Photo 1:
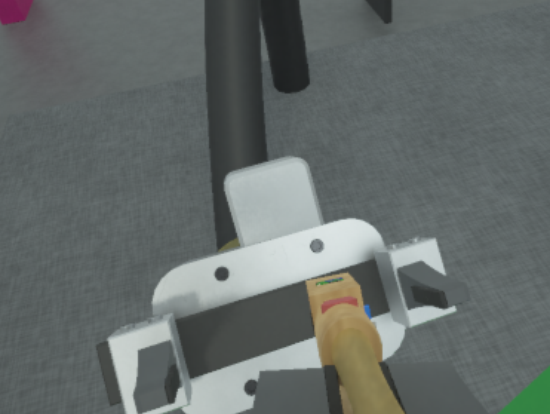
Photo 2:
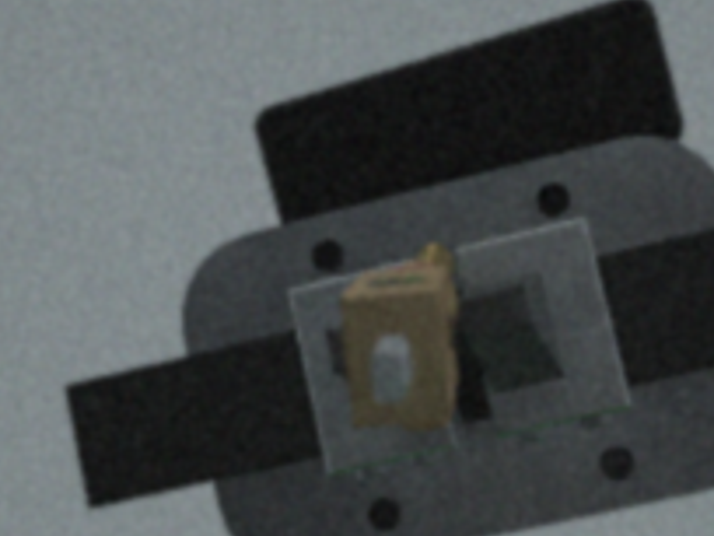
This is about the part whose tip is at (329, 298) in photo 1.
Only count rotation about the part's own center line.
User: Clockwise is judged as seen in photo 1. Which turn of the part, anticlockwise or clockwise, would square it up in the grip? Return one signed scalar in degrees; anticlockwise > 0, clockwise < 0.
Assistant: -9

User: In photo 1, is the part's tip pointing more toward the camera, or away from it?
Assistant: away
